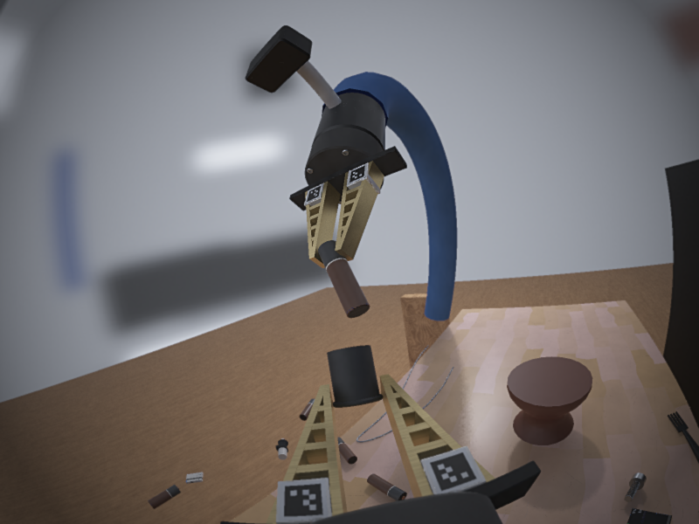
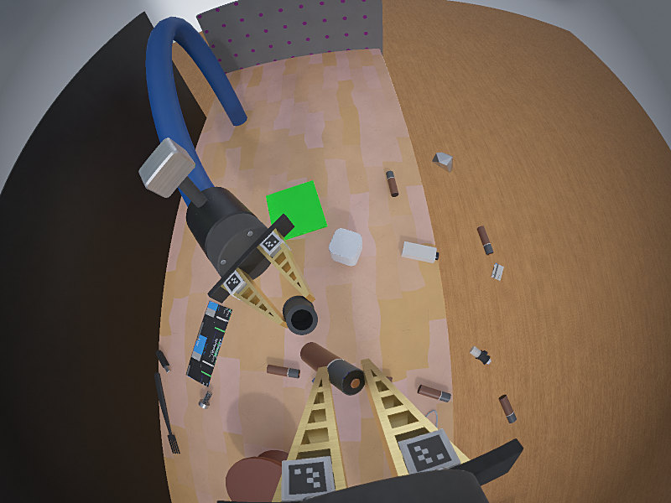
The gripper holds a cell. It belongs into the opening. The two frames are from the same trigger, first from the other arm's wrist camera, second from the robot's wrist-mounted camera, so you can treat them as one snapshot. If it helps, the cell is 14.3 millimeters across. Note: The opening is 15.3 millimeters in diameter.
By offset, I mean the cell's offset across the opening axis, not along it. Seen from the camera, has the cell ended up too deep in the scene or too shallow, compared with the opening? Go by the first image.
Too deep
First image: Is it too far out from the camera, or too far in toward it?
Too far out from the camera, 13 mm.
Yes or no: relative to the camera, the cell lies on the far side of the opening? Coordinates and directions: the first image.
Yes
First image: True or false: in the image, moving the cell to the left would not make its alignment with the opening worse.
True
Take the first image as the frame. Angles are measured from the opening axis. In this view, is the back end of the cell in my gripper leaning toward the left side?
Yes
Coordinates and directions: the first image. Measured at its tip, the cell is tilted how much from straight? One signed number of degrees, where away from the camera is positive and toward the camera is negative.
-10°
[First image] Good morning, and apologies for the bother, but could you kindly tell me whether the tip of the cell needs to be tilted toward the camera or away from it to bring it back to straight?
Away
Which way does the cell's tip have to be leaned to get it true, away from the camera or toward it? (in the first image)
Away
